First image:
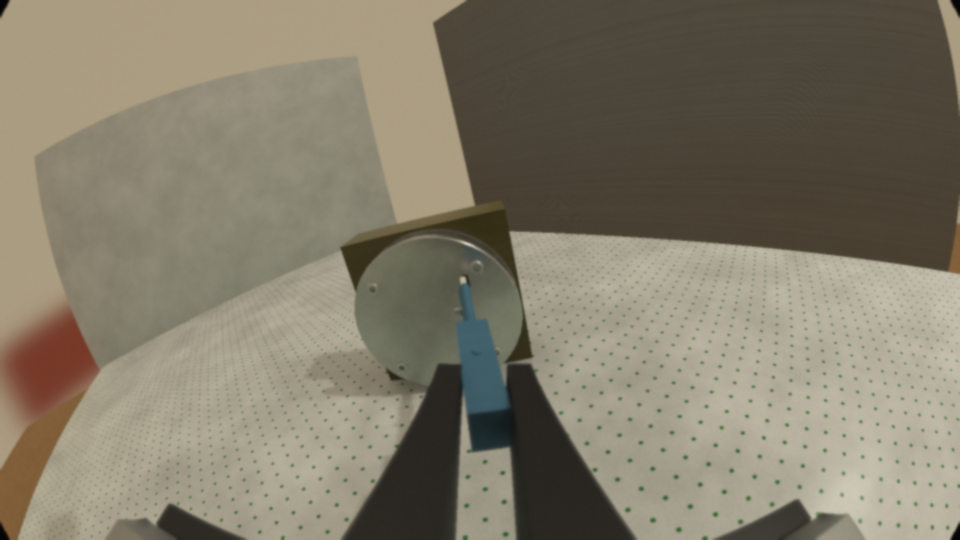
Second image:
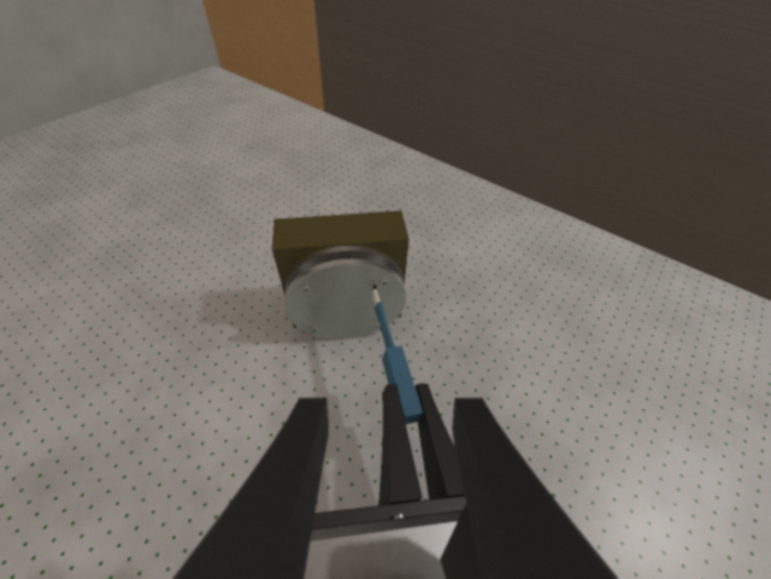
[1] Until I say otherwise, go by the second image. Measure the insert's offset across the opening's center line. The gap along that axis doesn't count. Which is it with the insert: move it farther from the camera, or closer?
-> Move it farther from the camera, 1.6 mm.
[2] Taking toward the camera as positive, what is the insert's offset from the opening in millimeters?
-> 1.6 mm
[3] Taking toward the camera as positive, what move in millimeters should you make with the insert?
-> -1.6 mm
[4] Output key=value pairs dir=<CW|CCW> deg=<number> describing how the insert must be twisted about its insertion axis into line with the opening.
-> dir=CCW deg=8
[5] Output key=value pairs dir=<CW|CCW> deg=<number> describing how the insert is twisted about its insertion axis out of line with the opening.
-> dir=CW deg=8
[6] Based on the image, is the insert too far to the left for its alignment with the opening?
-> Yes
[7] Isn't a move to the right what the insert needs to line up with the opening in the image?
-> Yes
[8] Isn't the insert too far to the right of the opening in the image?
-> No
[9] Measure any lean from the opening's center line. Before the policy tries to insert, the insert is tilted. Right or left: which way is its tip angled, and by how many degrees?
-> Left, 6 degrees
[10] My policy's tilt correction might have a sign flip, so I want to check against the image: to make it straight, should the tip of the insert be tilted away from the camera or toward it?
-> The tip should be tilted away from the camera.
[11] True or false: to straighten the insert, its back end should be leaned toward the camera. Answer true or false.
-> true
